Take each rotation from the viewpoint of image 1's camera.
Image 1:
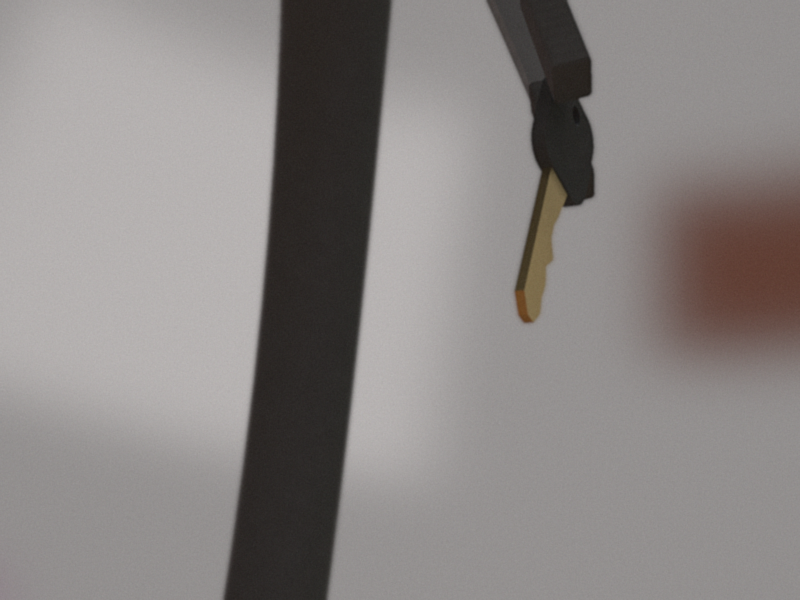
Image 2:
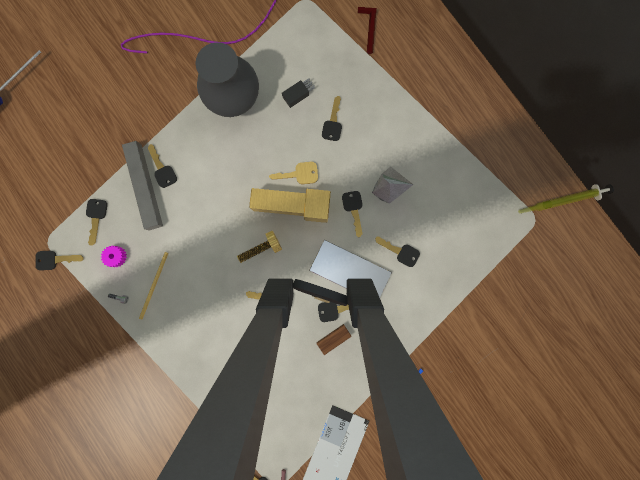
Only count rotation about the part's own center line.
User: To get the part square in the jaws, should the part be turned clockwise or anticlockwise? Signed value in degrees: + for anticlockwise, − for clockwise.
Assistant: -18
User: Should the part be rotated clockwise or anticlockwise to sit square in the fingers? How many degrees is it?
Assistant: Clockwise, 18 degrees
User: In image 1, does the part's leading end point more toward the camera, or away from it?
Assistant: Toward
